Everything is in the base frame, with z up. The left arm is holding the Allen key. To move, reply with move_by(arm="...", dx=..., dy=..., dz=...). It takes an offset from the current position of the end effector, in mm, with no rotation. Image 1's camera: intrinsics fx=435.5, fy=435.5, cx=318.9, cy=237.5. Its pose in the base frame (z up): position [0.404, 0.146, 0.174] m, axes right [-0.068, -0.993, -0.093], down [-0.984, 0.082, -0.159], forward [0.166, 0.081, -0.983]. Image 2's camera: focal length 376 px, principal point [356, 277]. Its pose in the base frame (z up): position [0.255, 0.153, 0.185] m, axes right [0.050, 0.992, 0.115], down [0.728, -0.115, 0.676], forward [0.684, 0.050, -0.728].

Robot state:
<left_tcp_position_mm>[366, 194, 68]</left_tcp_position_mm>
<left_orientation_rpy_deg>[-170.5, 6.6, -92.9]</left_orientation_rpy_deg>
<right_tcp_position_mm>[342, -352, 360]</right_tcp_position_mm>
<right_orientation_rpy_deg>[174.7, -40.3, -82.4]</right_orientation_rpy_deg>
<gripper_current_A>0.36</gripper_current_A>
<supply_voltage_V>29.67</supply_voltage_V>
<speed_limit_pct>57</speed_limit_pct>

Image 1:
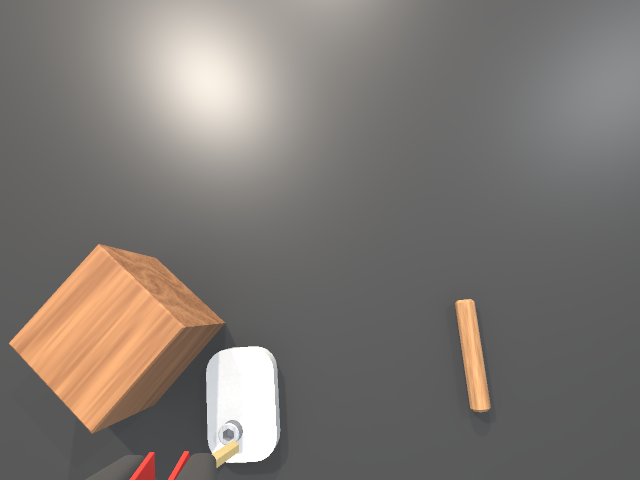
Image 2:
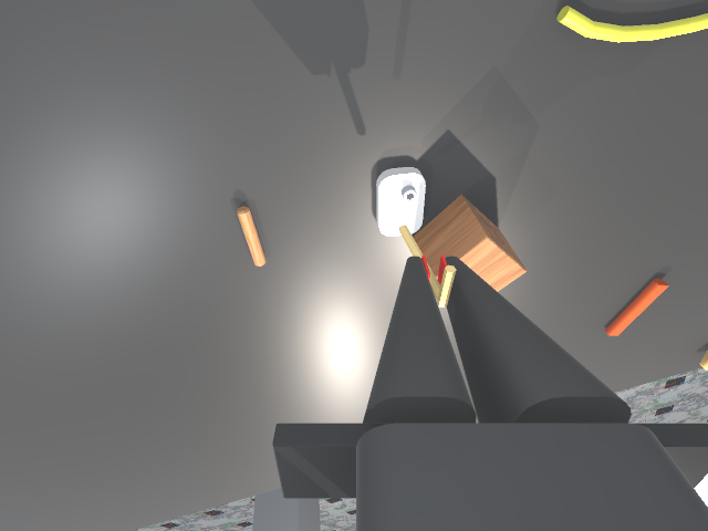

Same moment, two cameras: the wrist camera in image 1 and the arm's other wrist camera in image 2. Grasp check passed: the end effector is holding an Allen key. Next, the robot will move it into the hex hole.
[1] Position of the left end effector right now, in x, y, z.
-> [366, 194, 68]

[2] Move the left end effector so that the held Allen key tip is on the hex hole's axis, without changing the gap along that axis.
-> move_by(arm="left", dx=-2, dy=9, dz=0)
